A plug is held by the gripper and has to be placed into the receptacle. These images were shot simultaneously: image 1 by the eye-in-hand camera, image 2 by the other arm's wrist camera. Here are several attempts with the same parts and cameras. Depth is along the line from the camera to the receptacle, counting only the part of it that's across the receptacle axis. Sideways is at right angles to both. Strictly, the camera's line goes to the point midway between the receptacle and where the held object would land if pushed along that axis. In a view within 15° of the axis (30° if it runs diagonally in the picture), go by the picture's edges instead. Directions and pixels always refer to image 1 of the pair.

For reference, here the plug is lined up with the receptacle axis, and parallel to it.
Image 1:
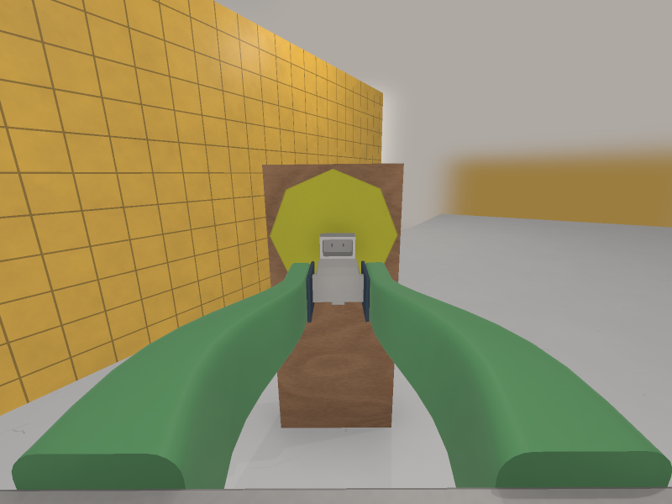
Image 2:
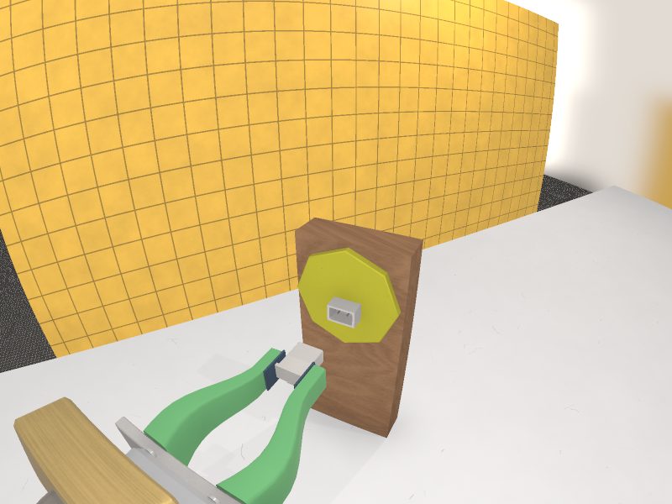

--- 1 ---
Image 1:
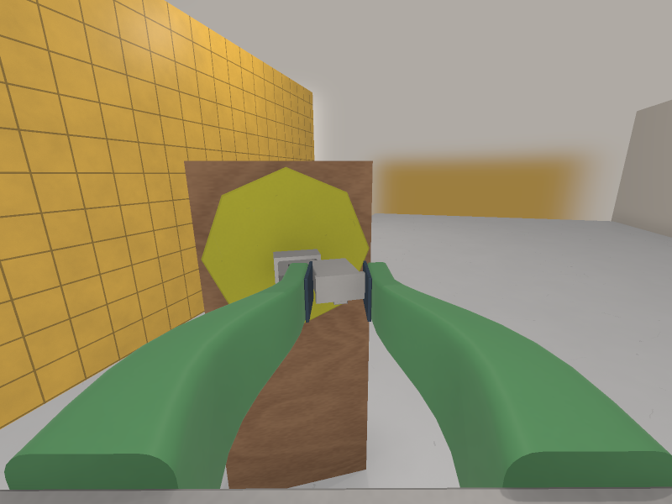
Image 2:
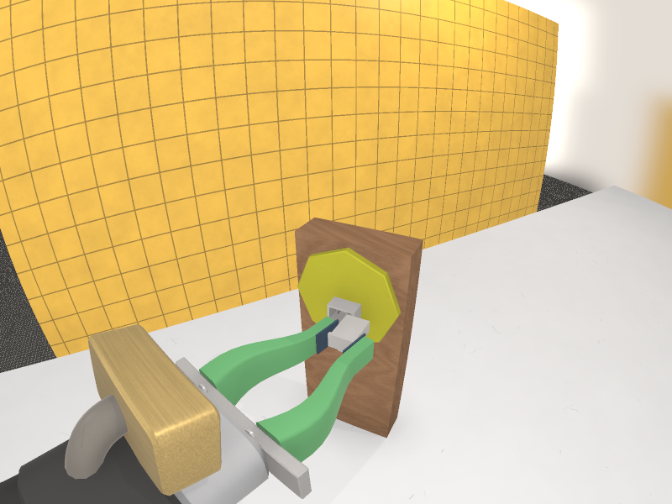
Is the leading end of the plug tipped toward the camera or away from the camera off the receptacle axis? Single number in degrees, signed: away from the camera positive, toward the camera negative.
1
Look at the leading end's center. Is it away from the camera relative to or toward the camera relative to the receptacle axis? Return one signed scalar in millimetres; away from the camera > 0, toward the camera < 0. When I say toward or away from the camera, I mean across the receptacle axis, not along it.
5
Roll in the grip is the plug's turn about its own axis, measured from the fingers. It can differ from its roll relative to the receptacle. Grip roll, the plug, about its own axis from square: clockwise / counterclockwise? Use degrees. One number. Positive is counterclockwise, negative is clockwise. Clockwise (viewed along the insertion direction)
0
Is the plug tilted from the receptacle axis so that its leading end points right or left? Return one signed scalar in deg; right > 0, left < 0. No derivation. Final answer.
-1
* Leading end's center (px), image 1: [328, 269]

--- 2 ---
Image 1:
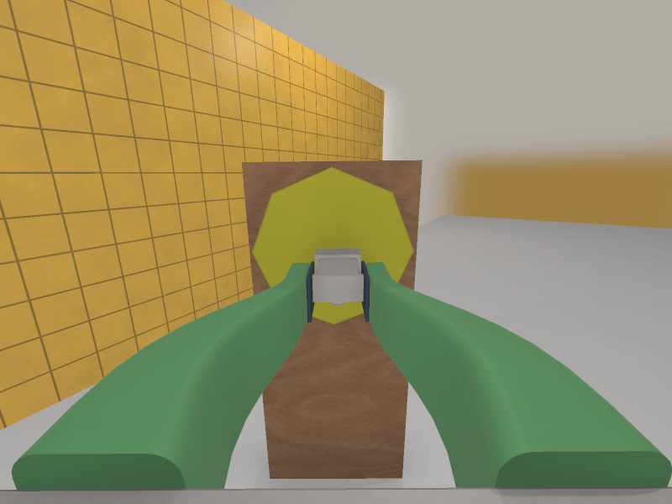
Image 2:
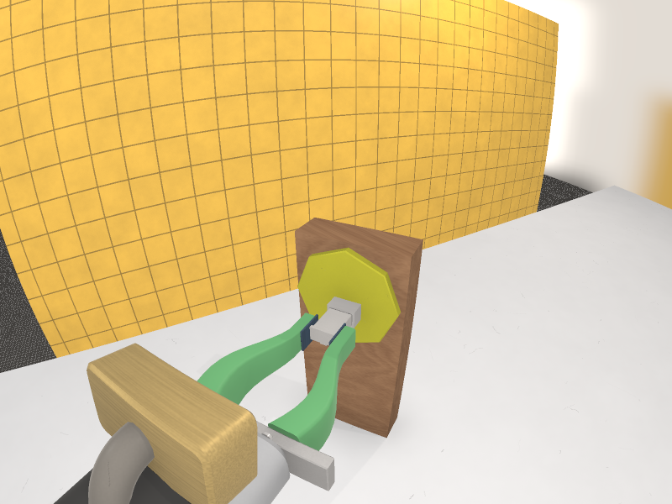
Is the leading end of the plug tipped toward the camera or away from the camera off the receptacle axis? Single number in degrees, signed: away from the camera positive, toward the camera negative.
0
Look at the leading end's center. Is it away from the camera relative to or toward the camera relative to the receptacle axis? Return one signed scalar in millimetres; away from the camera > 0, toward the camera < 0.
0
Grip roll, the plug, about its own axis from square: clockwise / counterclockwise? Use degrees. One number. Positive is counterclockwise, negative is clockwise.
0
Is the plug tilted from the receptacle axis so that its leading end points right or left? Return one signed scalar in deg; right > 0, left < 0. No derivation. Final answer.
0
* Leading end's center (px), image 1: [337, 269]

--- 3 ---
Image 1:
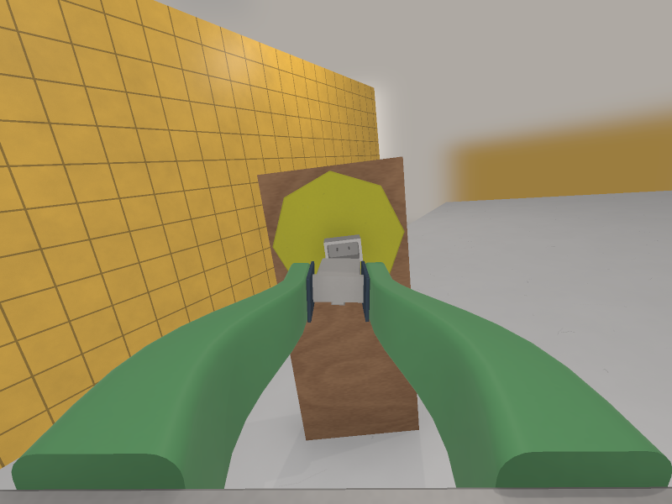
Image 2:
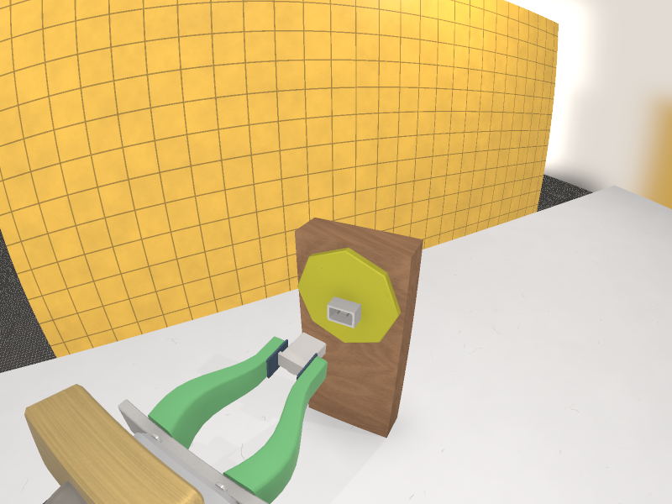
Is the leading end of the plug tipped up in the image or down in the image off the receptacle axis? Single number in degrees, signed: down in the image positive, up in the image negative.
-1
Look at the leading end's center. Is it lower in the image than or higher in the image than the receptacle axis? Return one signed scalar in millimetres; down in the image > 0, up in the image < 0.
-1
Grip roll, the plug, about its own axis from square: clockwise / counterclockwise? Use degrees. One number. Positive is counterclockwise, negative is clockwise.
0
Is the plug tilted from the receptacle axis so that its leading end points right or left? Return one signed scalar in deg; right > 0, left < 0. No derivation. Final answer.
3
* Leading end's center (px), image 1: [340, 268]

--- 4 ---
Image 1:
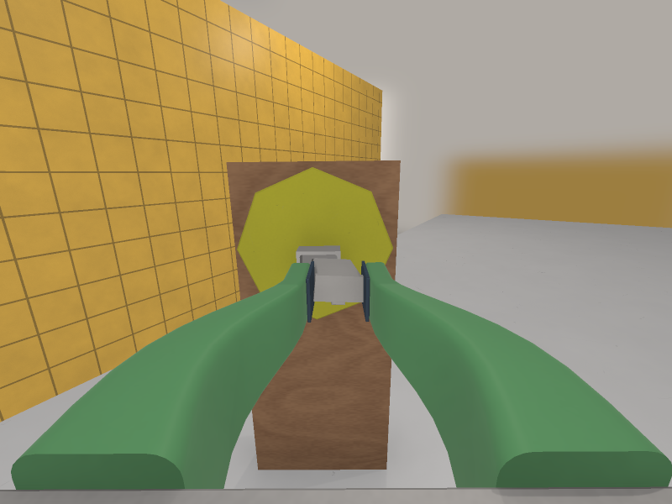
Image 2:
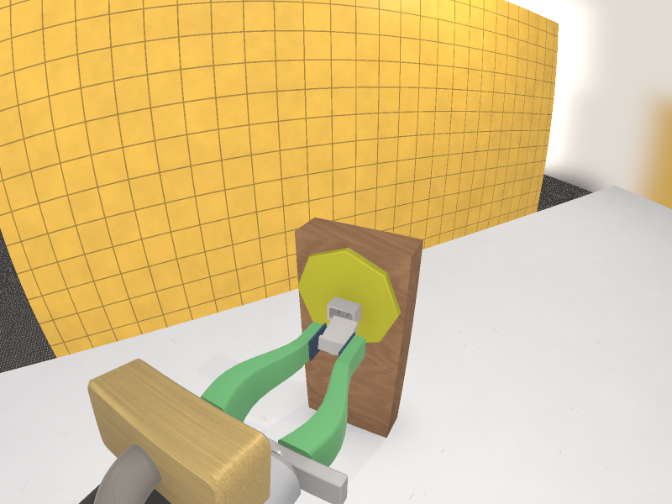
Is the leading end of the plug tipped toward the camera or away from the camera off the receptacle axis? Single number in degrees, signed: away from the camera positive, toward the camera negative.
1
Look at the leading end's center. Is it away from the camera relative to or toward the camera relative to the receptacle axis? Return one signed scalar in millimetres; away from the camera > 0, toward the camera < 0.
-1
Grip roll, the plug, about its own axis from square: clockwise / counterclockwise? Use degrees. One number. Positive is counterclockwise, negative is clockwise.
-6
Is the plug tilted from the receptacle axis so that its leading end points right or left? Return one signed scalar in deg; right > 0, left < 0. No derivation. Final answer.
-8
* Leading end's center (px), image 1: [331, 268]

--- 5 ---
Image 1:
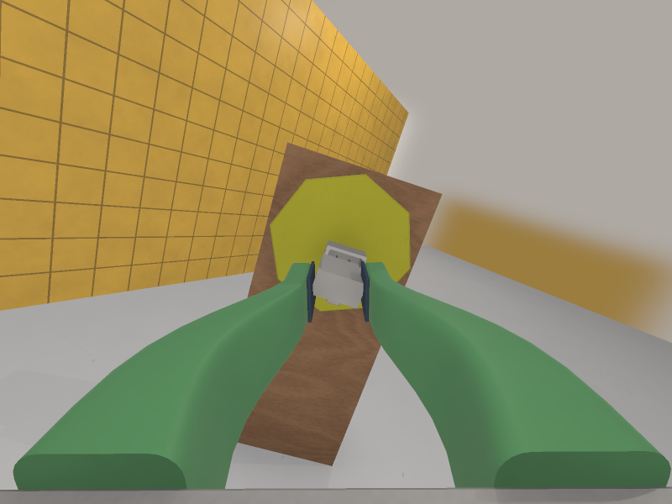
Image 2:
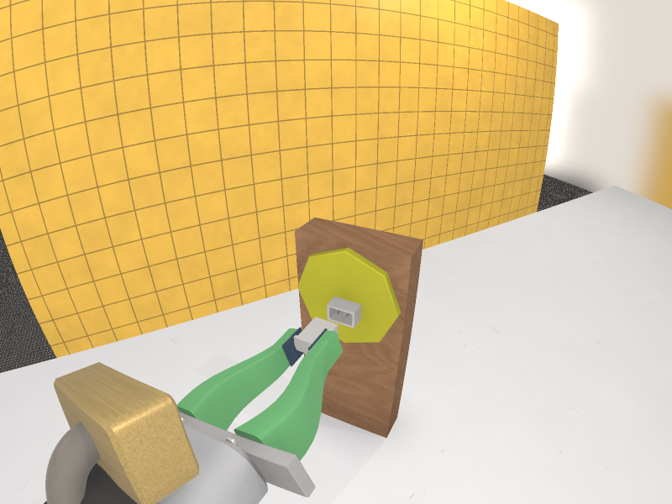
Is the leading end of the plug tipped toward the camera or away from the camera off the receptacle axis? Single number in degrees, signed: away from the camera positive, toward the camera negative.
0
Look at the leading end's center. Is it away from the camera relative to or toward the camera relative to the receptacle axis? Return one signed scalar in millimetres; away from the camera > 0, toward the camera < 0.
-2
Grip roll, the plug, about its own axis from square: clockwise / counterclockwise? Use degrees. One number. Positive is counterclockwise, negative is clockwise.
-19
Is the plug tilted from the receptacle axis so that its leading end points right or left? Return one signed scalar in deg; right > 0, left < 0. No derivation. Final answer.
0
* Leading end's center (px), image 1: [337, 268]
